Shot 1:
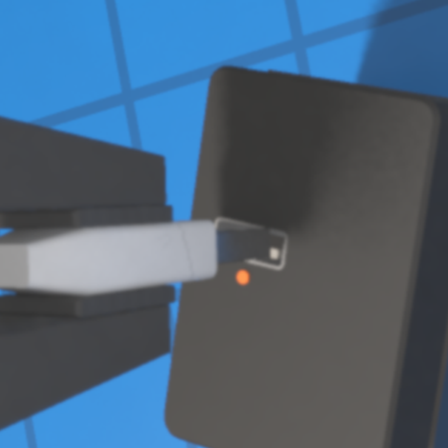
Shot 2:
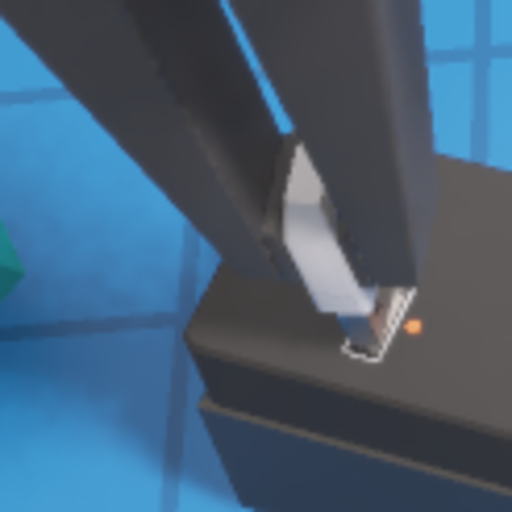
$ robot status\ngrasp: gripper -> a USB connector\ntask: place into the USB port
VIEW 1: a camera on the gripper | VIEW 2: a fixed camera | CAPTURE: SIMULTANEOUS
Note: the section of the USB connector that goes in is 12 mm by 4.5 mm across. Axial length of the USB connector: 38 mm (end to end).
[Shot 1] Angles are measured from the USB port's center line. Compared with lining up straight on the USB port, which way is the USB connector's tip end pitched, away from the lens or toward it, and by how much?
Toward the lens, 5°

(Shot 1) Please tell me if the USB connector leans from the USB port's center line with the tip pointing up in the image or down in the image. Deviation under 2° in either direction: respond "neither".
neither

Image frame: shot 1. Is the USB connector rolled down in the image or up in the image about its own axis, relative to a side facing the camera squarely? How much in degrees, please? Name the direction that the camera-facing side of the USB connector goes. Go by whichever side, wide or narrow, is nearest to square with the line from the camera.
4° down

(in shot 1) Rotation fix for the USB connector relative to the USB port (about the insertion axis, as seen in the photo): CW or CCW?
CW

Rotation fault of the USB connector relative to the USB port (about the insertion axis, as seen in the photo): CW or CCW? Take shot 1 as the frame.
CCW

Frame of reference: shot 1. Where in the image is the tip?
(240, 242)

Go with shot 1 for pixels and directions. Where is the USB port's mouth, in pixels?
(249, 243)

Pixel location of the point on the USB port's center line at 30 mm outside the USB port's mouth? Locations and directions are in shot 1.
(97, 261)

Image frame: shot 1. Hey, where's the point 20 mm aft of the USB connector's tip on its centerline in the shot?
(132, 253)

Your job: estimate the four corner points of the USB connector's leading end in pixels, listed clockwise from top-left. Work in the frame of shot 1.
(210, 228), (271, 227), (272, 257), (210, 257)

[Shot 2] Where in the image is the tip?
(375, 308)

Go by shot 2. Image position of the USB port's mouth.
(379, 318)

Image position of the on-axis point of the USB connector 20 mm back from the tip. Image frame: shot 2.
(341, 239)

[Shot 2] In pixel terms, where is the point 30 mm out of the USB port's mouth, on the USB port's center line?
(334, 195)

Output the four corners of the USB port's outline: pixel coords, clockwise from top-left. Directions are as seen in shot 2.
(381, 277), (414, 285), (377, 360), (344, 351)

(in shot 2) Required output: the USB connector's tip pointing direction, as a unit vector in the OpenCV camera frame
[0.18, 0.58, 0.80]

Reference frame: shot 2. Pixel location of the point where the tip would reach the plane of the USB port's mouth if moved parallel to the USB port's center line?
(378, 317)

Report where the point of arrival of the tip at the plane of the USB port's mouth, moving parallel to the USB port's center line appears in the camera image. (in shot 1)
(249, 241)
